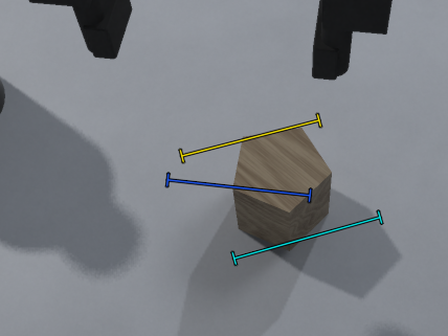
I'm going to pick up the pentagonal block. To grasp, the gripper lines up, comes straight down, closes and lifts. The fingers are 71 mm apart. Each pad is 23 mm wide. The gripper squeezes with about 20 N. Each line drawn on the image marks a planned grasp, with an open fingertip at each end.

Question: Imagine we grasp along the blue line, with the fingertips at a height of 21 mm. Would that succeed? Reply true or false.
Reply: false
